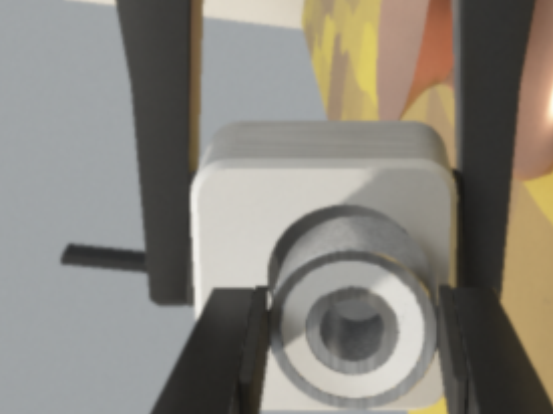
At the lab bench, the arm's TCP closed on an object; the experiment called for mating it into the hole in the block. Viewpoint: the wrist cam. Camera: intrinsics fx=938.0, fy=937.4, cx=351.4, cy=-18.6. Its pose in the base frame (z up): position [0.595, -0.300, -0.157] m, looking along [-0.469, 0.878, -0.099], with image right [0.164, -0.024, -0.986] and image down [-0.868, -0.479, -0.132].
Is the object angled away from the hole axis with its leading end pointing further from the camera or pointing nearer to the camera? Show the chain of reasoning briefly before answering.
If it were straight, the object would be seen about 30° from end-on
It's seen about 26° from end-on
Its back end leans 30 - 26 = 4° nearer to the camera, so its leading end points further from the camera
Final answer: further
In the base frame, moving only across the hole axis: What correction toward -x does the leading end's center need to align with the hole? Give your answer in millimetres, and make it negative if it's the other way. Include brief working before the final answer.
Move to the right ≈ -1.9 mm, along [0.16, -0.02, -0.99]
Move further from the camera ≈ -0.6 mm, along [-0.95, -0.29, -0.15]
x: -1.9 × 0.16 + -0.6 × -0.95 = 0.3 mm
Final answer: -0.3
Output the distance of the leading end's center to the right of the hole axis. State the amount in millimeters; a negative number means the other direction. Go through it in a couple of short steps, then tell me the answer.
Leading end at (357, 292), hole at (345, 277)
Gap along the axis ≈ 3.6 mm
Pushed straight in, it lands at (357, 280)
Its miss has a component of 11.7 px to the right
Scale that way ≈ 6.05 px/mm
Offset = 11.7 / 6.05 = 1.9 mm
Final answer: 1.9
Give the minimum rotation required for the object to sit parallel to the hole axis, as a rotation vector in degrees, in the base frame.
[4, 1, -4]
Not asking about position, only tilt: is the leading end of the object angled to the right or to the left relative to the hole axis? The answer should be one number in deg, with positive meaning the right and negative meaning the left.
4
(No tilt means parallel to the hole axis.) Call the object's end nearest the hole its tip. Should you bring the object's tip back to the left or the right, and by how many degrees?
The left, 4°
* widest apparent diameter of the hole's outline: 156 px
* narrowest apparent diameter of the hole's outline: 142 px
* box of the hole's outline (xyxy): [267, 205, 422, 346]
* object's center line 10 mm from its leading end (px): (353, 322)
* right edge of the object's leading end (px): (436, 294)
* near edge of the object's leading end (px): (357, 216)
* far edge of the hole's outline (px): (345, 347)
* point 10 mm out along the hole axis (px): (344, 310)
